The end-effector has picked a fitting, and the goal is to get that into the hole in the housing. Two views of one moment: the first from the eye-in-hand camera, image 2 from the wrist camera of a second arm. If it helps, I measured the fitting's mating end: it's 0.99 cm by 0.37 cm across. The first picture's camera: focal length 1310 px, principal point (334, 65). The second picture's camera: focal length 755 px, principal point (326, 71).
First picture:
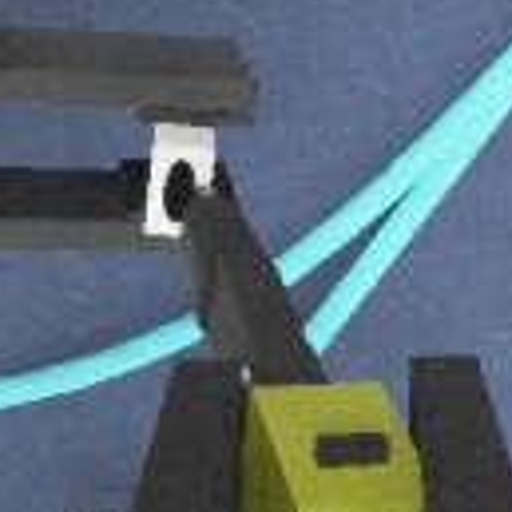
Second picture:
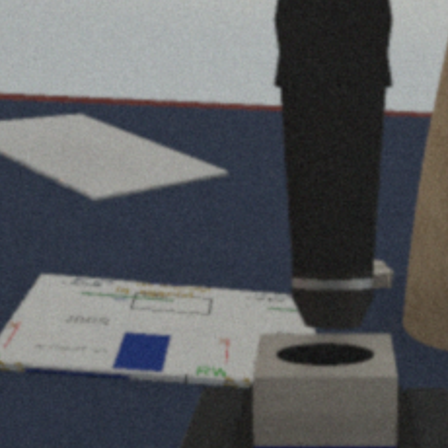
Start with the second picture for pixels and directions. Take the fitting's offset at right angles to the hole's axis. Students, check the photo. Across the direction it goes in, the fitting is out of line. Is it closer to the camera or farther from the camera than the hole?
Farther
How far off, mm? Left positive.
-0.9 mm
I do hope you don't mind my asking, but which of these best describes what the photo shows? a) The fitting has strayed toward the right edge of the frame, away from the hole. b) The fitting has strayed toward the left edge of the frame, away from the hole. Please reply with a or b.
a
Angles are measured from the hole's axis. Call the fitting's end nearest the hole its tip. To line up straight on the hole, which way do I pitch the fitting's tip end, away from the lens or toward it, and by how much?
Away from the lens, 11°
